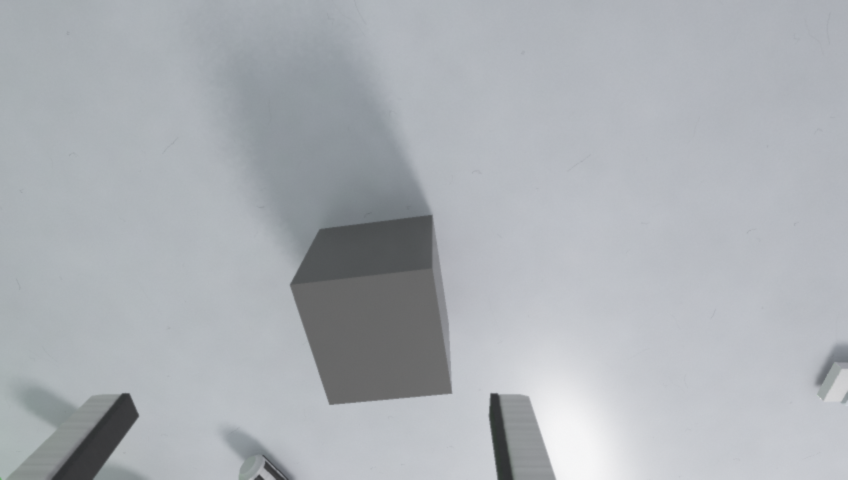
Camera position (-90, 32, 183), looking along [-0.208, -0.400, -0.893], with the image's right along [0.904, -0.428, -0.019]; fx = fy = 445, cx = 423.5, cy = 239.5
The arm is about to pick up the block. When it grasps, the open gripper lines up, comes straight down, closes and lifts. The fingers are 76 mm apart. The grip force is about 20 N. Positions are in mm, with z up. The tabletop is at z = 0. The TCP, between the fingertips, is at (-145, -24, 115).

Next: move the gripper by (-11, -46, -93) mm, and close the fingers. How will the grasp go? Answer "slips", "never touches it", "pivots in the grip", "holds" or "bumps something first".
holds

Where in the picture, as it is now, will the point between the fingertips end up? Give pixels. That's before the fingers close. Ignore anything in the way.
(395, 317)

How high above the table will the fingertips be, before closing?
21 mm

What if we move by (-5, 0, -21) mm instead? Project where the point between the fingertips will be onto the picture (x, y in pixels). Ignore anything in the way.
(314, 345)

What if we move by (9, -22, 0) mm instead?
(394, 455)
